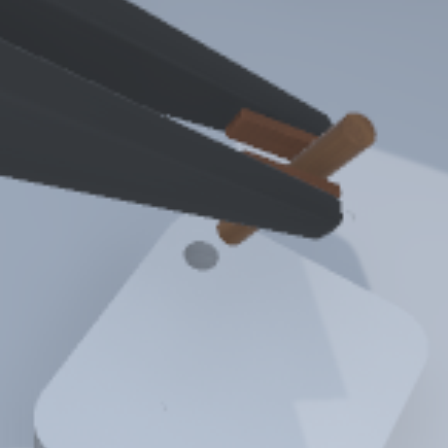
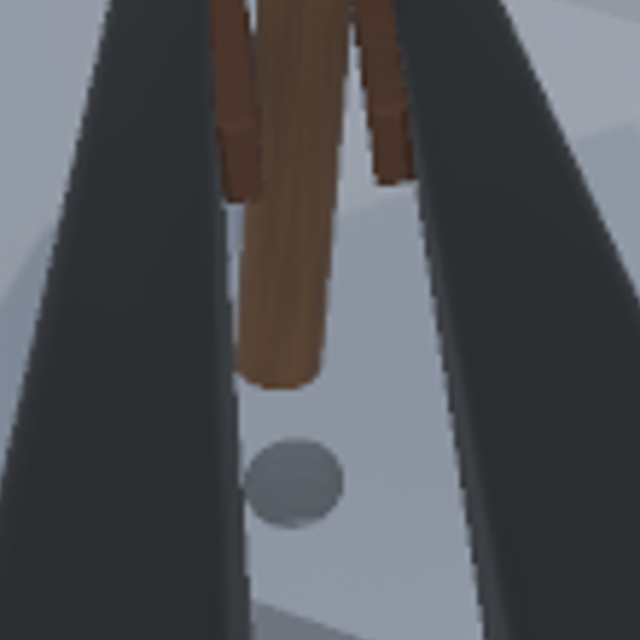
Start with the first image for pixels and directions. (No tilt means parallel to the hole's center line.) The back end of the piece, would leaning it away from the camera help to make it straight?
Yes

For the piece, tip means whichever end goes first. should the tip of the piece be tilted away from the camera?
no

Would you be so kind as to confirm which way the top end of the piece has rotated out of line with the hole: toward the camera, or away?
Toward

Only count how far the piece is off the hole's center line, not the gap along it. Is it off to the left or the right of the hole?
right

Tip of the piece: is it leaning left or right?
Left.

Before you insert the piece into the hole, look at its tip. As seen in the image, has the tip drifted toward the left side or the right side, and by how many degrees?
The left side, 21 degrees
